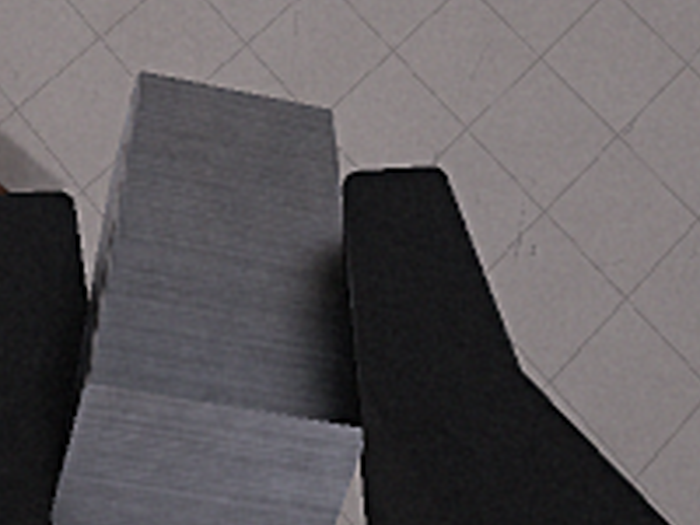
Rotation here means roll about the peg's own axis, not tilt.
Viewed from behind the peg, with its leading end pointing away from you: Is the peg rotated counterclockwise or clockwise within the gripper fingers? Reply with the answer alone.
clockwise
